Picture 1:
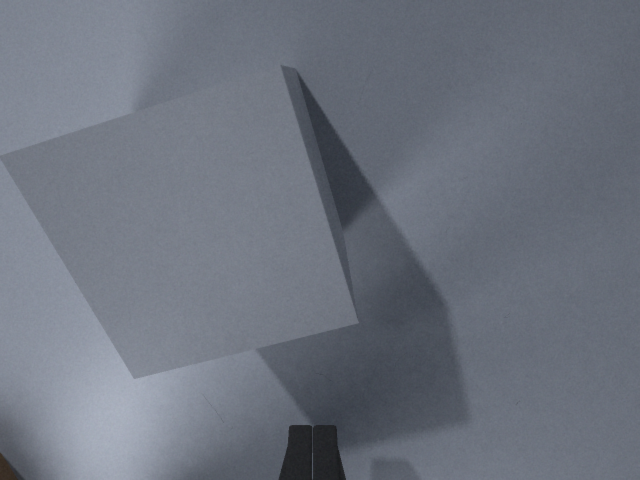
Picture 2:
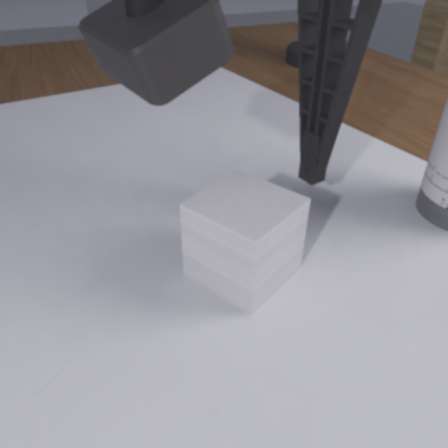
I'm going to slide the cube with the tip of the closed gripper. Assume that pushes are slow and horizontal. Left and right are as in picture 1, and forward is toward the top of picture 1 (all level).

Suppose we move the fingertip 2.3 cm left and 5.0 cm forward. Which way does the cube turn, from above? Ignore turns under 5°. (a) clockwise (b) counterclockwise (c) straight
a

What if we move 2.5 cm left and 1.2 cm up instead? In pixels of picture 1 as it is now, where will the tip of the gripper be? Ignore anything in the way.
(212, 479)
